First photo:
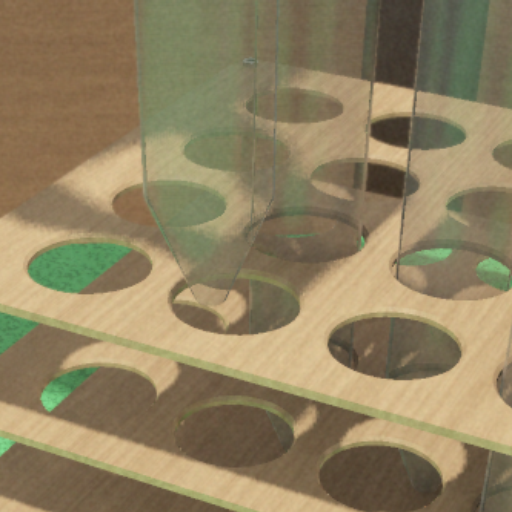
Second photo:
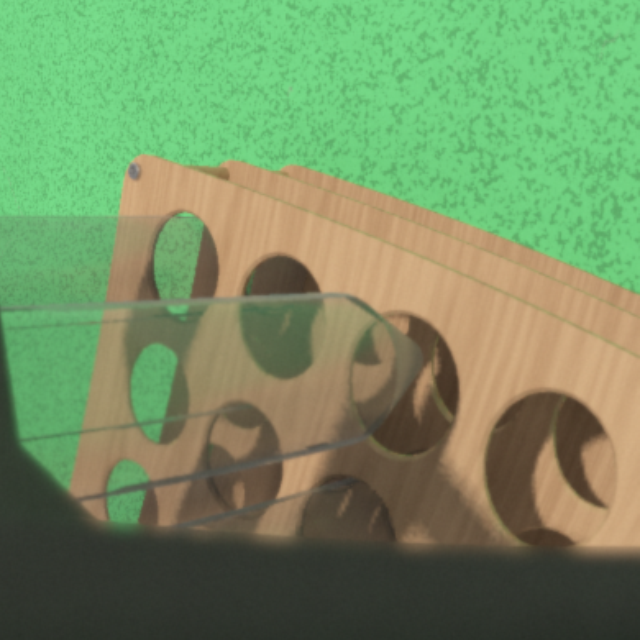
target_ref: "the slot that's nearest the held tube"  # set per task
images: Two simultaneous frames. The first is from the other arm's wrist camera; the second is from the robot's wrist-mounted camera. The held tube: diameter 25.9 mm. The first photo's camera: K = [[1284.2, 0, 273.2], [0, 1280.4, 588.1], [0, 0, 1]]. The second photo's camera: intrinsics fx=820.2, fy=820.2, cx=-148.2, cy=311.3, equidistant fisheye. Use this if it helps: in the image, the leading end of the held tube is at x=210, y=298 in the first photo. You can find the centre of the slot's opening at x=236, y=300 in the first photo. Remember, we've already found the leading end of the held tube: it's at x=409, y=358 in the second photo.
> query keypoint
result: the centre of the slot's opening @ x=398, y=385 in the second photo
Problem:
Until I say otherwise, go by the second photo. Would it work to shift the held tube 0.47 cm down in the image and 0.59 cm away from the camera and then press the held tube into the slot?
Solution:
Yes. It's already straight, so go ahead.
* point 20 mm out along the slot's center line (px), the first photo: x=237, y=212
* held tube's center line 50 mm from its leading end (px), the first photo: x=207, y=54
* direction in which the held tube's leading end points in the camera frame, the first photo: [-0.02, 0.75, 0.67]
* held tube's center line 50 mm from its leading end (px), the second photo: x=228, y=384
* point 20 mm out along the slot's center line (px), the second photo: x=338, y=398
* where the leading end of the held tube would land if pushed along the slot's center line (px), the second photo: x=418, y=357
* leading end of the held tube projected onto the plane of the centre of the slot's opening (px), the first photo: x=210, y=312

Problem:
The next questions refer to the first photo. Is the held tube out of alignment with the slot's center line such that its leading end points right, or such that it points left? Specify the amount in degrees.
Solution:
right, 1°
